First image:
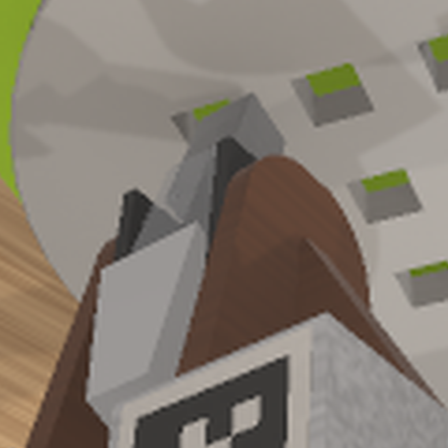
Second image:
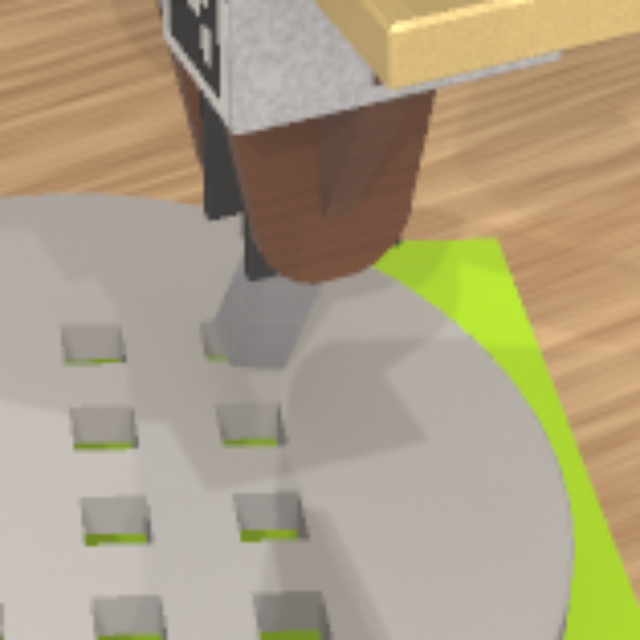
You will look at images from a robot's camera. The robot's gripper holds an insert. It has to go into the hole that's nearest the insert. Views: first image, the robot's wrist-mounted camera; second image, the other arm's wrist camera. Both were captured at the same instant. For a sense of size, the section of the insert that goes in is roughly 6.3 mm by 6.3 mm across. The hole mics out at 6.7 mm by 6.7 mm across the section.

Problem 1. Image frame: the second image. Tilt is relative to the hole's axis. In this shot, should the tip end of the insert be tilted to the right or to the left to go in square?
It should be tilted to the right.
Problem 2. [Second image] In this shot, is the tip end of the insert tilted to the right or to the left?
It's tilted to the left.
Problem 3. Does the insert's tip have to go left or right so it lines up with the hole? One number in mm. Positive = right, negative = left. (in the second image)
-1.5
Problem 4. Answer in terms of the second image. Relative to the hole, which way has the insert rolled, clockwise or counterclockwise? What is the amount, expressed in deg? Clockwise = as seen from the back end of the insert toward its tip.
Counterclockwise, 10°
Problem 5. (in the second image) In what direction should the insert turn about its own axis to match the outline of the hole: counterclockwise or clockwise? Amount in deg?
Clockwise, 10°
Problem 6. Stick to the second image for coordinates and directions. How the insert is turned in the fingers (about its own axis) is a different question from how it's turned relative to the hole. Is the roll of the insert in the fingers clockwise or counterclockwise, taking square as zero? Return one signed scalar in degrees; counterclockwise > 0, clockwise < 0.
-4
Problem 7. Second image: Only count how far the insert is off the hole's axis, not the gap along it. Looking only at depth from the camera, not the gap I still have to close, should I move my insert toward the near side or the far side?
Toward the far side.
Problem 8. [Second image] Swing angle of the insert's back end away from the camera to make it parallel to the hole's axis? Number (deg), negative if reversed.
0
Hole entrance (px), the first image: (212, 130)
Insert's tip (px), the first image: (243, 129)
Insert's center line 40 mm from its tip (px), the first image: (159, 358)
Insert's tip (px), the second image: (247, 347)
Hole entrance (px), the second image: (233, 340)
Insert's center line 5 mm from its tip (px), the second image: (262, 312)
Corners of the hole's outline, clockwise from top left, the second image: (198, 321), (259, 319), (268, 359), (206, 361)
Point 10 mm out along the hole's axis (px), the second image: (236, 265)
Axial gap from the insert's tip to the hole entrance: 2.3 mm
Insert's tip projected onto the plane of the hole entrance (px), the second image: (246, 365)
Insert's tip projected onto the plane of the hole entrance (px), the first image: (245, 113)
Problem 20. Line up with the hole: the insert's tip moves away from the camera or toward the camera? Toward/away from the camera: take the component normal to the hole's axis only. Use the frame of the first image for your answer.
Away
